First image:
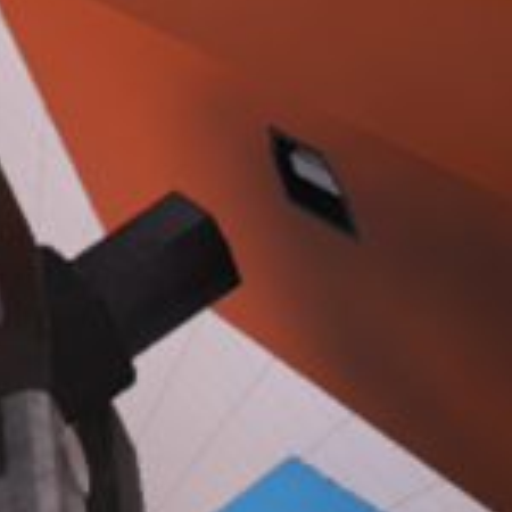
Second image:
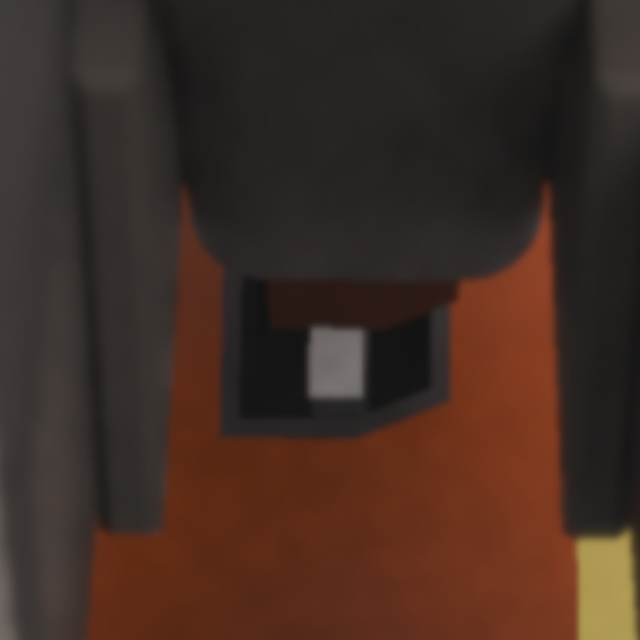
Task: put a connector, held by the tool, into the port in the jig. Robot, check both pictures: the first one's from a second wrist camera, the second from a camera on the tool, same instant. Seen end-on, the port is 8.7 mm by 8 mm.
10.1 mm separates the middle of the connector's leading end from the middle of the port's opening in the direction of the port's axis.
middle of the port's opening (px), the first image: (309, 181)
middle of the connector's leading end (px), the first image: (205, 232)
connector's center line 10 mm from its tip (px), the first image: (110, 297)
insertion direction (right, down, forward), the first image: [0.80, -0.59, 0.09]
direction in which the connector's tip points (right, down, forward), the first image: [0.82, -0.56, 0.09]
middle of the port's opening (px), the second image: (336, 316)
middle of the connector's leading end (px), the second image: (365, 232)
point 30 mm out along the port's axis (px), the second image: (307, 107)
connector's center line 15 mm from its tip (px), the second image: (366, 113)
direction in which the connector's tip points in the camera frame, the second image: [0.01, 0.33, 0.94]
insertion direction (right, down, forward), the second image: [0.03, 0.31, 0.95]
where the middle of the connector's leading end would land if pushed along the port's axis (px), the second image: (371, 294)
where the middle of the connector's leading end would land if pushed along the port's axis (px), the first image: (298, 164)
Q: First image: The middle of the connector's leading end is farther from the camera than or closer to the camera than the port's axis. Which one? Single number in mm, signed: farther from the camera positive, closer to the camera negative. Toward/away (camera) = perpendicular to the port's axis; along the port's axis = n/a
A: -0.2
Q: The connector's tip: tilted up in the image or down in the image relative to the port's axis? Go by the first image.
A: down
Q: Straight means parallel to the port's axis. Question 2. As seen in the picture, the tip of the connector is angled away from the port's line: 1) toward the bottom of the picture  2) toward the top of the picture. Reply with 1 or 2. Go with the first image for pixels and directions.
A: 1
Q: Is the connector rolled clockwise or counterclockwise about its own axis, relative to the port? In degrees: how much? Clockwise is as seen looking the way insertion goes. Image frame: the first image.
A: 0°
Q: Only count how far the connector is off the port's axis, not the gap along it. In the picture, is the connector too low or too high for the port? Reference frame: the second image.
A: It's too high in the picture.
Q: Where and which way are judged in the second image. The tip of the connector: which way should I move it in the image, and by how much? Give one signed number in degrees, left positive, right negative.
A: -2°
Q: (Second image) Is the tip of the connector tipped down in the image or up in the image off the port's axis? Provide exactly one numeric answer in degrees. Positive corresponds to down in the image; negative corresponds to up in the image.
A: 1
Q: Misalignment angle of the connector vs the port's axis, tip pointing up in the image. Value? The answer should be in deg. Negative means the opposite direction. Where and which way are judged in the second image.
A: -1
